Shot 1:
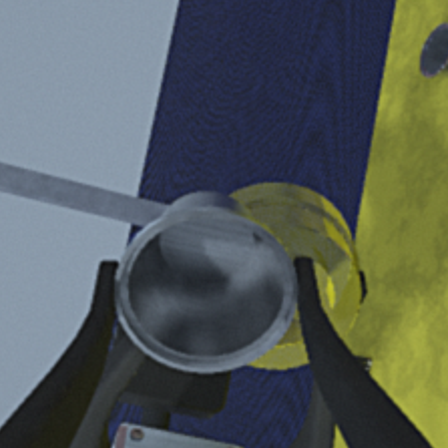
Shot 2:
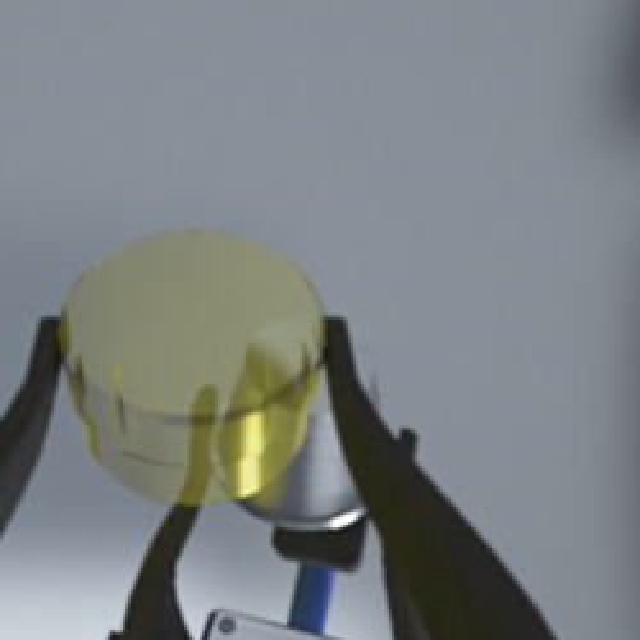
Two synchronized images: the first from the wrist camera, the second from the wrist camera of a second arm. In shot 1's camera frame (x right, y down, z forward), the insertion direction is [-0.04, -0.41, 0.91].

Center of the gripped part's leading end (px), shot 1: (206, 239)
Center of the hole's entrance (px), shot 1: (279, 300)
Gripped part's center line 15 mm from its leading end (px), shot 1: (206, 268)
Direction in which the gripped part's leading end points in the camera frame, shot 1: [-0.04, -0.41, 0.91]
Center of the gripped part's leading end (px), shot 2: (309, 362)
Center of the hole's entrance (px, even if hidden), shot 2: (194, 410)
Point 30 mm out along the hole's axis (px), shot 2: (196, 507)
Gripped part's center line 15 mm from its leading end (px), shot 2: (304, 414)
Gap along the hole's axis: 0.2 mm
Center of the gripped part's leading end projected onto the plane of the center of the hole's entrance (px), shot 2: (309, 362)
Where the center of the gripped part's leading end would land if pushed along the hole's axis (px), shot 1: (206, 238)
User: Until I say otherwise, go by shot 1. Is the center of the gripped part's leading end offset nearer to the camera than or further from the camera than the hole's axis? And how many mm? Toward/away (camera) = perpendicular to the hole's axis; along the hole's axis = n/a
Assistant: 17.4 mm nearer
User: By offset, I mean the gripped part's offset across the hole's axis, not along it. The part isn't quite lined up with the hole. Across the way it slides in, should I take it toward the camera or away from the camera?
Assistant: away
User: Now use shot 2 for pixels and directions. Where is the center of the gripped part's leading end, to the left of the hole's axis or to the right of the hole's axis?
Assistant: Right
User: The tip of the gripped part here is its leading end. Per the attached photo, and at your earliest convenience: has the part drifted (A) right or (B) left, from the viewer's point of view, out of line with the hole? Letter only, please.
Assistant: A
